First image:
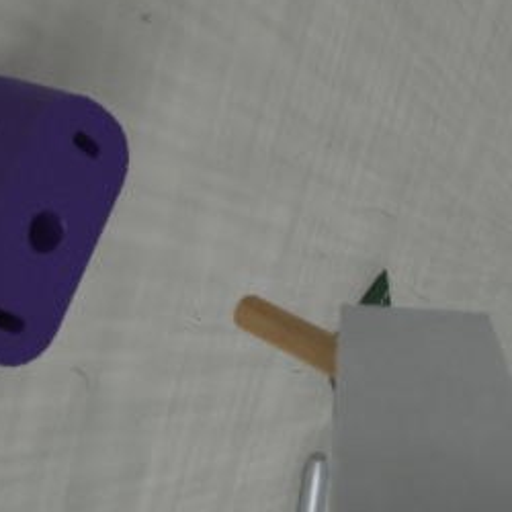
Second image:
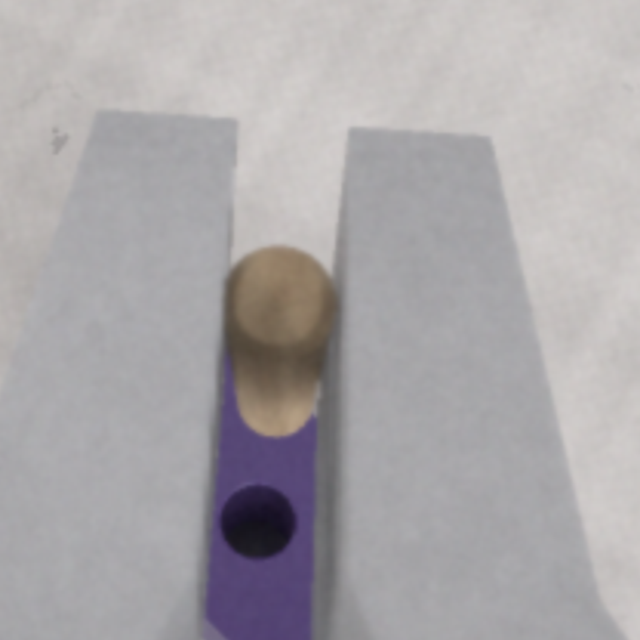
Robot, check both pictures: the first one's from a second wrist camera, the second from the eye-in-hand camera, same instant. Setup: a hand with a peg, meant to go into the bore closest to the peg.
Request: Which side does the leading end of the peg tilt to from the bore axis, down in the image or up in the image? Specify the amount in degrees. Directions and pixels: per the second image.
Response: up, 10 degrees

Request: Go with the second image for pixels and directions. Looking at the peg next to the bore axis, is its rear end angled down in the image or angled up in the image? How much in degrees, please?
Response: down, 10 degrees

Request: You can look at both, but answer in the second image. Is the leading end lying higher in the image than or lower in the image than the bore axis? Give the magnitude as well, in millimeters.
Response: lower, 0.5 mm

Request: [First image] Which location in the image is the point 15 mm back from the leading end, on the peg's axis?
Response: [320, 349]

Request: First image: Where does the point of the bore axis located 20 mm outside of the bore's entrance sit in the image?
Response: [138, 265]

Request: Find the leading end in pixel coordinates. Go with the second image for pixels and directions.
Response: [275, 399]

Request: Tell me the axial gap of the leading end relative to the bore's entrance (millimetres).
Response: 40.8 mm

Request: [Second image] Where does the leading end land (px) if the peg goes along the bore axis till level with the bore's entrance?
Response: [264, 526]

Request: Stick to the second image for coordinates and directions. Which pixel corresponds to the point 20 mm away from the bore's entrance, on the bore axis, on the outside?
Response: [261, 467]

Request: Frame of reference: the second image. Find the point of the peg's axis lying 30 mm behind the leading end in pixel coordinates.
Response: [277, 332]

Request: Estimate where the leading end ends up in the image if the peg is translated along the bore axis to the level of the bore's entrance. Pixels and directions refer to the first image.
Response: [45, 237]

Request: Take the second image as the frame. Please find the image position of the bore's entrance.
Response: [257, 520]

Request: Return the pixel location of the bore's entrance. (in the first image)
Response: [47, 232]

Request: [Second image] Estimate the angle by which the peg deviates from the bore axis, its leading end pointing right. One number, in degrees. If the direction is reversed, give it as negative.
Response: 1

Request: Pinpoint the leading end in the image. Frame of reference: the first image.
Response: [244, 310]

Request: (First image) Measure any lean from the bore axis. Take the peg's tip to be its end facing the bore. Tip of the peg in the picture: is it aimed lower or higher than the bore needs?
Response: higher

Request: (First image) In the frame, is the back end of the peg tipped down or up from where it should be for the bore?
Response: down
